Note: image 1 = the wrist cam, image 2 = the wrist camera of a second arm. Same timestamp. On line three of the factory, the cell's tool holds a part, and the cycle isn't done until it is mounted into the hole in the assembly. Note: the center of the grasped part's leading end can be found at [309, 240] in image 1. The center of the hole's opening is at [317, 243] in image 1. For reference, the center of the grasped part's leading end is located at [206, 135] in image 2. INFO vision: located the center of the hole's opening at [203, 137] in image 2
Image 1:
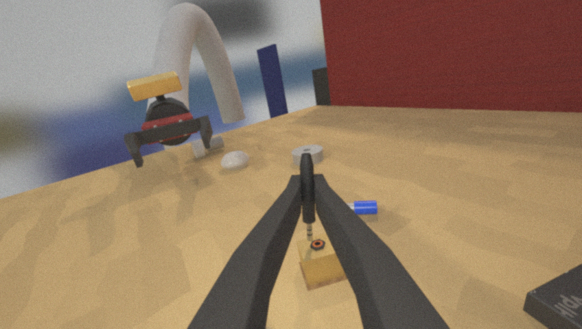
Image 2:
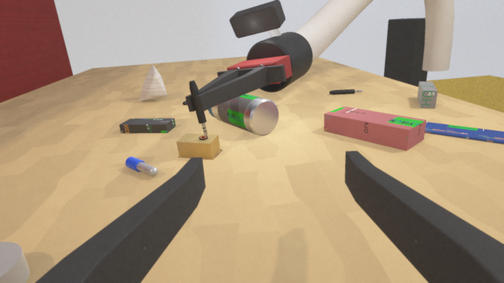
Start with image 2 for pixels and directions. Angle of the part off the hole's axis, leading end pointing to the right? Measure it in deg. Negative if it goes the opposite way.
6

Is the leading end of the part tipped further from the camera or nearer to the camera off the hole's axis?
Nearer

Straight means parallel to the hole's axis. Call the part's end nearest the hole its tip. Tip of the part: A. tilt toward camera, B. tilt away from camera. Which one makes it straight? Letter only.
B

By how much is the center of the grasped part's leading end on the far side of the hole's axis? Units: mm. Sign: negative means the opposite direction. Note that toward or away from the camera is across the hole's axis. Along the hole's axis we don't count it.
-3

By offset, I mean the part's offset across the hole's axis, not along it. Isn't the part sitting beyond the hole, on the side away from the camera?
No
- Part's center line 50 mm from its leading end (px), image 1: [306, 163]
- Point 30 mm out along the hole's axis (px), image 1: [309, 200]
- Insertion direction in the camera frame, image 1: [0.18, 0.94, 0.29]
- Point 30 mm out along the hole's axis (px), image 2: [198, 109]
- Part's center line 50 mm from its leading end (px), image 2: [193, 86]
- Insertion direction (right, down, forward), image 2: [0.08, 0.90, 0.42]
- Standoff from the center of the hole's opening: 3 mm
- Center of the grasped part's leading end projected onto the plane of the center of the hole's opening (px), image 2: [206, 137]
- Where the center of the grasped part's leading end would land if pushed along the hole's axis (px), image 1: [310, 244]

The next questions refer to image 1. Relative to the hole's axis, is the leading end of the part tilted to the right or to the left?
Left

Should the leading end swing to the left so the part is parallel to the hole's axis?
No

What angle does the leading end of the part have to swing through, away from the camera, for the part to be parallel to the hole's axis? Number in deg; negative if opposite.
0
